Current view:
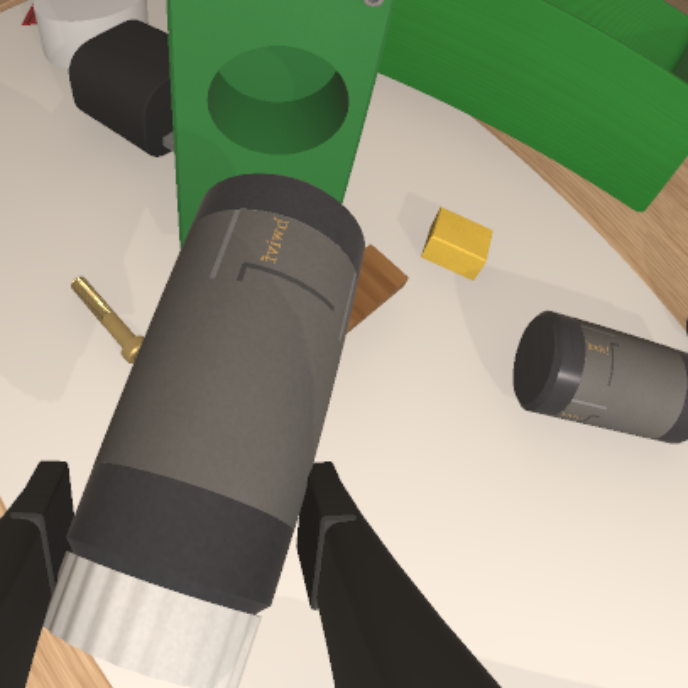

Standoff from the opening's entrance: 42 mm
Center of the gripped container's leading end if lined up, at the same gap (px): (279, 231)
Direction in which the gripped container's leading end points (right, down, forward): [0.31, -0.87, 0.38]
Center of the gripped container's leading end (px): (283, 226)
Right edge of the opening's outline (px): (348, 105)
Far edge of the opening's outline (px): (279, 154)
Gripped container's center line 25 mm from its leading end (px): (248, 333)

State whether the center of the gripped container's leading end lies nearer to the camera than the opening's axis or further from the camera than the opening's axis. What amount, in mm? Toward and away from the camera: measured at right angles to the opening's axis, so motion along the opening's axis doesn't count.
2 mm nearer

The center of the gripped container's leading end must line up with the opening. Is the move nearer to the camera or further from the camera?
Further
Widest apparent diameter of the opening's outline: 141 px
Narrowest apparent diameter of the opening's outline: 108 px
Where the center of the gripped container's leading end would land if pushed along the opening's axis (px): (281, 99)

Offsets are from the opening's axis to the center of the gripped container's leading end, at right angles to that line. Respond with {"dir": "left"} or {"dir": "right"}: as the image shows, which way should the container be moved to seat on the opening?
{"dir": "left"}

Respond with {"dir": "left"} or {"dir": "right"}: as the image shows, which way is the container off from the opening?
{"dir": "right"}

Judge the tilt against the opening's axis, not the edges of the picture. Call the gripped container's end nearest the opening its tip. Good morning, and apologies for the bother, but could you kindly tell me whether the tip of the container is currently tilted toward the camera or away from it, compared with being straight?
Toward
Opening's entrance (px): (278, 104)
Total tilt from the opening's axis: 14.2 degrees
